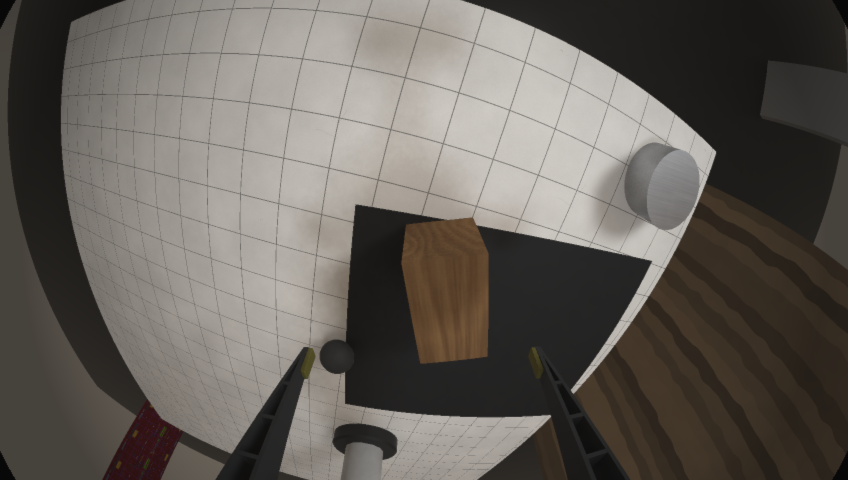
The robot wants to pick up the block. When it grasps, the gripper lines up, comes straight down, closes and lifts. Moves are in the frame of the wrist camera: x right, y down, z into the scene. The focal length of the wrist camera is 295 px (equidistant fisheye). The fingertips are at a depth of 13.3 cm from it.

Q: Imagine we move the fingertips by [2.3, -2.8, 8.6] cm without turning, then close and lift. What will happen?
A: It's held firmly, and lifts cleanly.

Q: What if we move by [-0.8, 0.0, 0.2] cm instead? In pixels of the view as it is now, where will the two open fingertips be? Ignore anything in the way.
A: [301, 349] and [512, 351]

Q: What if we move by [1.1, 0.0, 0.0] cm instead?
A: [335, 353] and [549, 349]

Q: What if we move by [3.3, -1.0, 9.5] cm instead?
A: [397, 297] and [528, 295]

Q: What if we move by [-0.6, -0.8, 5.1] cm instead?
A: [332, 312] and [495, 313]

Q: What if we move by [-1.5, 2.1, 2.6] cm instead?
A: [309, 366] and [487, 370]

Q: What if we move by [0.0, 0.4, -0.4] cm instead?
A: [312, 362] and [531, 362]

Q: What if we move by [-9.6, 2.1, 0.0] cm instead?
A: [186, 361] and [339, 389]
